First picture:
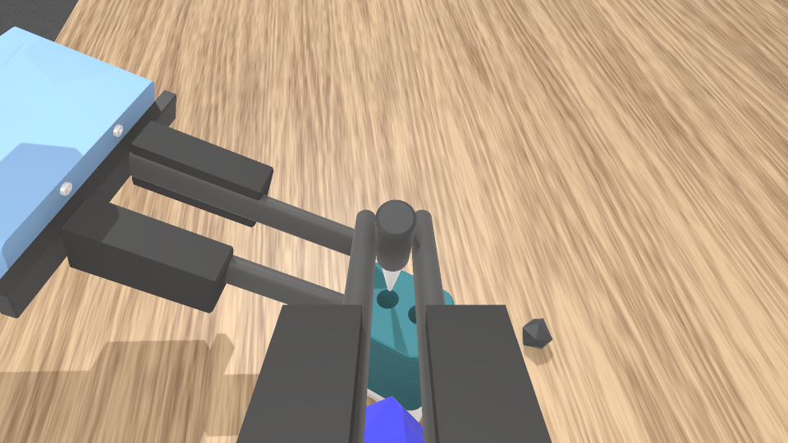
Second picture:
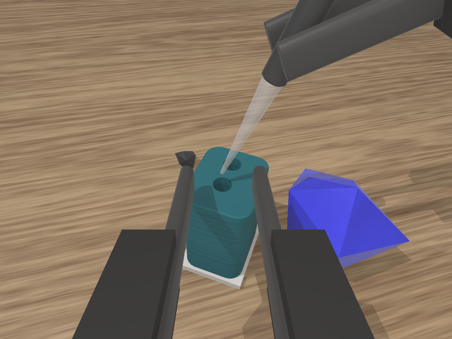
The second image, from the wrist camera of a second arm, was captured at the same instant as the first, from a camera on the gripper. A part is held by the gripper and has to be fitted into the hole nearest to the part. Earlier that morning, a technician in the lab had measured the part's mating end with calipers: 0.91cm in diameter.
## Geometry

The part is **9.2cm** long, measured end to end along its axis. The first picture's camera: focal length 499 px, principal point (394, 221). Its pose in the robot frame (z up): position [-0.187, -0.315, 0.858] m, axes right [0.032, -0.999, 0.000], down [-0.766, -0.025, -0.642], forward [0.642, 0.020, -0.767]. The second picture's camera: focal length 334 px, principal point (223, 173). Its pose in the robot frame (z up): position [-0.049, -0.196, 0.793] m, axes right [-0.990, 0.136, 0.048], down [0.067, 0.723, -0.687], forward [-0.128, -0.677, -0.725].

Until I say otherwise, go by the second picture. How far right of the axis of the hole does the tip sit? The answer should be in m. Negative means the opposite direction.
-0.0006
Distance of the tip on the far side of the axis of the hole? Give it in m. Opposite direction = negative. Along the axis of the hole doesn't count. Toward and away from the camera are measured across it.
0.0009
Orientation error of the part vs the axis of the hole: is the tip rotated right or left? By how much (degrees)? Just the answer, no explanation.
left, 20°
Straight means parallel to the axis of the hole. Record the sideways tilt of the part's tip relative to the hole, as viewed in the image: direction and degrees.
Left, 20°
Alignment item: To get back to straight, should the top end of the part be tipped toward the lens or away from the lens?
The top end should be tipped 6° toward the lens.
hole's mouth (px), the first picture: (387, 298)
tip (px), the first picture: (389, 289)
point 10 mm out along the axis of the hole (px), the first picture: (387, 286)
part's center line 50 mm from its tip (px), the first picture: (392, 259)
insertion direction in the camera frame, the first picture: [0.00, 0.64, 0.77]
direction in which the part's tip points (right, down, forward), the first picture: [-0.03, 0.33, 0.94]
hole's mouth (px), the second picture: (222, 184)
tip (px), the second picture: (221, 173)
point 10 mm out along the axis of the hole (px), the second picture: (223, 171)
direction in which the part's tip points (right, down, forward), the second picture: [-0.38, 0.69, 0.61]
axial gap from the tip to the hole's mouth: 0.0075 m
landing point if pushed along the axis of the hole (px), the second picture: (221, 183)
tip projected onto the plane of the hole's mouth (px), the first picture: (389, 298)
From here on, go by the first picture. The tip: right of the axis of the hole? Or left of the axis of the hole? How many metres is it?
right, 0.0010 m
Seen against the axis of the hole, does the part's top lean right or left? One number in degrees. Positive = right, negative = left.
1
